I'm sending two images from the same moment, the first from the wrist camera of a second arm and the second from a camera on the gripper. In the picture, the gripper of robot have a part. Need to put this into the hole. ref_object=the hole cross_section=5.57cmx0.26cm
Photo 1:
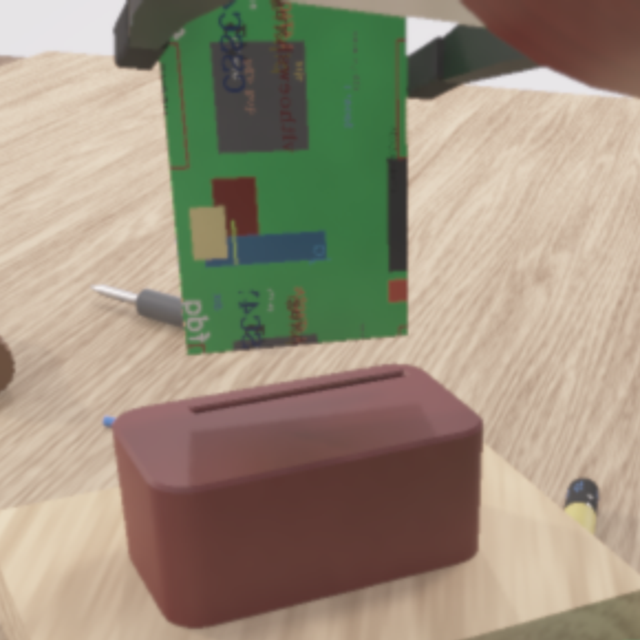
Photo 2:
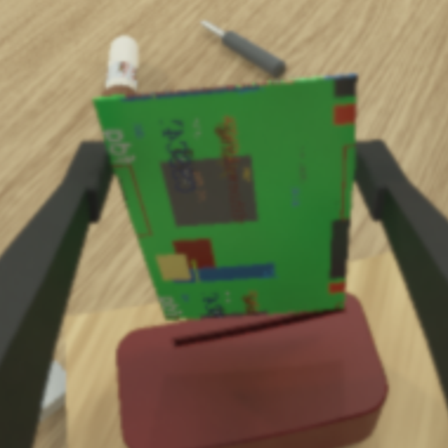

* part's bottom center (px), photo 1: (300, 345)
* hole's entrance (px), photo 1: (303, 390)
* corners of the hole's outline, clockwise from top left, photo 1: (191, 408), (403, 370), (407, 374), (195, 412)
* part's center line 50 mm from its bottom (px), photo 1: (289, 125)
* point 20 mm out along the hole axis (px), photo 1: (299, 313)
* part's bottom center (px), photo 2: (254, 314)
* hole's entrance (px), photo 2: (259, 326)
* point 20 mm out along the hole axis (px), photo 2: (254, 297)
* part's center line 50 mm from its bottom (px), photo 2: (239, 206)
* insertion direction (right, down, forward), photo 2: [0.13, 0.77, 0.62]
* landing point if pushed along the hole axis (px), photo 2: (257, 332)
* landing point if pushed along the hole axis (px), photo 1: (302, 394)

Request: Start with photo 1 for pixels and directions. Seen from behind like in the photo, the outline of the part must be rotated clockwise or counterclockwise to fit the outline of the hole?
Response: counterclockwise

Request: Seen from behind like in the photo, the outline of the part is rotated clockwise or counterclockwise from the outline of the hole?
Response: clockwise

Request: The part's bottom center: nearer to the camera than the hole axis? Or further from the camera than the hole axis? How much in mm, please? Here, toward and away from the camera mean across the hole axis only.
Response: nearer, 2 mm

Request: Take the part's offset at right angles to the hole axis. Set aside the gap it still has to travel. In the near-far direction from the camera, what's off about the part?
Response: It's too near the camera.

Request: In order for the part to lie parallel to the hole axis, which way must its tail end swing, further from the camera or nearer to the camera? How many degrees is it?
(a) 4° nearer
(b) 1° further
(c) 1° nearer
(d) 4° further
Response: a

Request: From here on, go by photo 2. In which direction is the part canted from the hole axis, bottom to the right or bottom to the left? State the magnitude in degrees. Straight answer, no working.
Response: left, 1°
